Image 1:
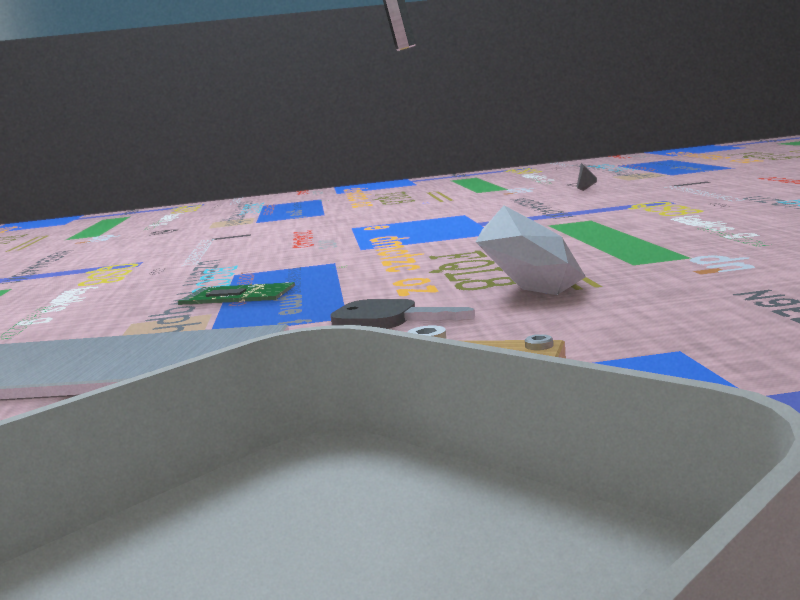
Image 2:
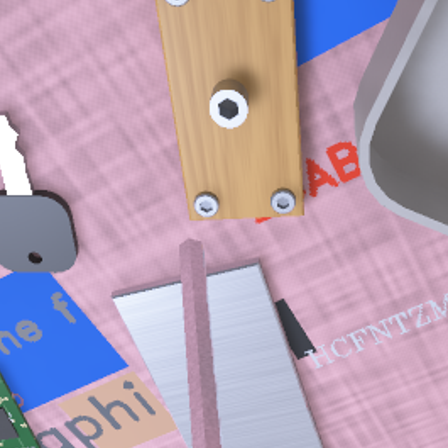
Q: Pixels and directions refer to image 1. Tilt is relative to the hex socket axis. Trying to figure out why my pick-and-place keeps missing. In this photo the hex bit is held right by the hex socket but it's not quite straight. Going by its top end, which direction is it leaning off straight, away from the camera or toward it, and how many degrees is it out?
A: Toward the camera, 5°

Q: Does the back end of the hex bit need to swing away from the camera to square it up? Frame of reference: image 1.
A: Yes

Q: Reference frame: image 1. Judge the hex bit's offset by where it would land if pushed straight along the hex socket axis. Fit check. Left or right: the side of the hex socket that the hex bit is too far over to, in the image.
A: Right

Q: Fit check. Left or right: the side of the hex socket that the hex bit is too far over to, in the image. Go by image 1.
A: Right

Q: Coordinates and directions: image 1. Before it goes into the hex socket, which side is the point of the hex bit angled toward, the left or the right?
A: It's angled toward the right.

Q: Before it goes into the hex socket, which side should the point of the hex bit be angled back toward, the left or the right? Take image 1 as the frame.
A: It should be angled back toward the left.

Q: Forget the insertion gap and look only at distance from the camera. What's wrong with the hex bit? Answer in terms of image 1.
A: Too far from the camera.

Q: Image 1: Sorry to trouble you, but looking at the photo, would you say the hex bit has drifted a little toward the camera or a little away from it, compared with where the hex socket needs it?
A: away
